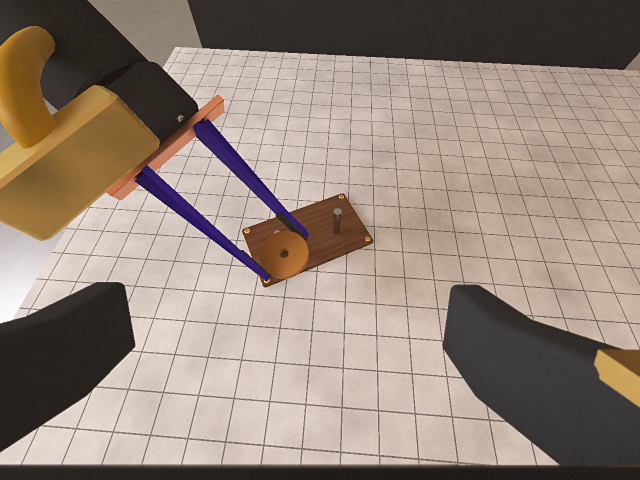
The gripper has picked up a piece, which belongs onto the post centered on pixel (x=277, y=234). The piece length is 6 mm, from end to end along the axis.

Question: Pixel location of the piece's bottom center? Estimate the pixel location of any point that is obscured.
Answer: [285, 255]
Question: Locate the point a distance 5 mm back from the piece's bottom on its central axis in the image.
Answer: [283, 253]
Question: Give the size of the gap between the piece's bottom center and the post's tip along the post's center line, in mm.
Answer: 15.0 mm
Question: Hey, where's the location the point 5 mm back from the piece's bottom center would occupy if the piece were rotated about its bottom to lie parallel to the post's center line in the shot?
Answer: [284, 253]
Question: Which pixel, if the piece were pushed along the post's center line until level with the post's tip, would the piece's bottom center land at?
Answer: [286, 263]
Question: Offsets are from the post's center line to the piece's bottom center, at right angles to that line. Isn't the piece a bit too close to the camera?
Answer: Yes
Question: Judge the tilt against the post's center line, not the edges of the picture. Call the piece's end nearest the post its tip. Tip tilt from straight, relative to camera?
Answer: 5° away from the camera.
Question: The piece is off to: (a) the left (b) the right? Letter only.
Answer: b
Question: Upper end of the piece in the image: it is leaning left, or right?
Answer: left
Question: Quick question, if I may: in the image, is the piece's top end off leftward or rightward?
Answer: It is off 9° leftward.
